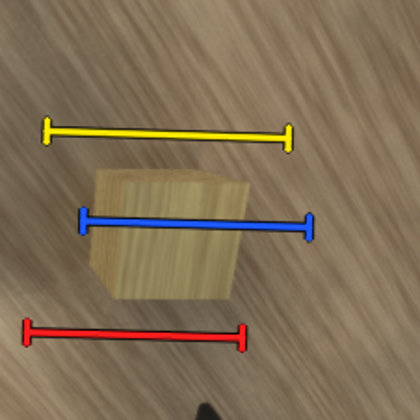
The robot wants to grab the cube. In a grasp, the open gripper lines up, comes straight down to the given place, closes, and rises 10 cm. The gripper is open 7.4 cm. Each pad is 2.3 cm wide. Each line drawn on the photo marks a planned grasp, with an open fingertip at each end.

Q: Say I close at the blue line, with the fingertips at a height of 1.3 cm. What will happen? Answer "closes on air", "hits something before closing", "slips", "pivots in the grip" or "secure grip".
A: secure grip
